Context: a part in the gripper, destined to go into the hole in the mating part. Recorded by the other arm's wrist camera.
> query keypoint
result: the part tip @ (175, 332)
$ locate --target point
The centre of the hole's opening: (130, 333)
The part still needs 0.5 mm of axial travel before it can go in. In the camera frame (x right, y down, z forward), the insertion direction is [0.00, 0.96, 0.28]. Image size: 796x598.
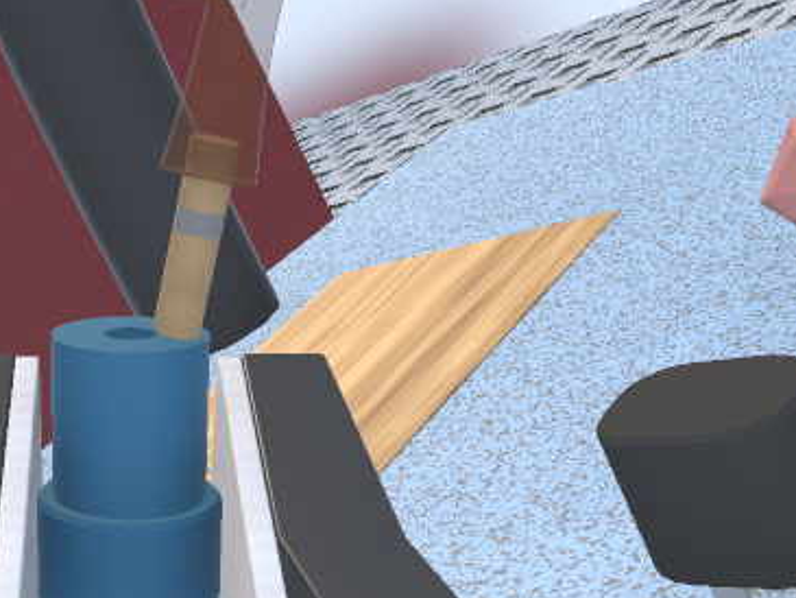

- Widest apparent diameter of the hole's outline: 53 px
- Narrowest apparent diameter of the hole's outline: 12 px
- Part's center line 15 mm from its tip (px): (211, 163)
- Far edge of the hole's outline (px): (131, 327)
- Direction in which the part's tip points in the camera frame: [-0.17, 0.92, 0.35]
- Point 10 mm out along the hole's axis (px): (131, 221)
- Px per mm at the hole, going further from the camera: 2.6
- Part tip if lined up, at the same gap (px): (130, 327)
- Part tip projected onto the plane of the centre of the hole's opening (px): (175, 337)
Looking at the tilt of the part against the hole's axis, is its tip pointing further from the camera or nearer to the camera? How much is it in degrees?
Further, 4°
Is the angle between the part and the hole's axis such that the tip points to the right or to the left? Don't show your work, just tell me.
Left
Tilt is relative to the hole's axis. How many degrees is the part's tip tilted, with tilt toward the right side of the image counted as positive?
-10°
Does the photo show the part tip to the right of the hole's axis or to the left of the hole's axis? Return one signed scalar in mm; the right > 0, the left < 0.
4
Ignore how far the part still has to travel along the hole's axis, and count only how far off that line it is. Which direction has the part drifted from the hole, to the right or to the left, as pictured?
It has drifted to the right.
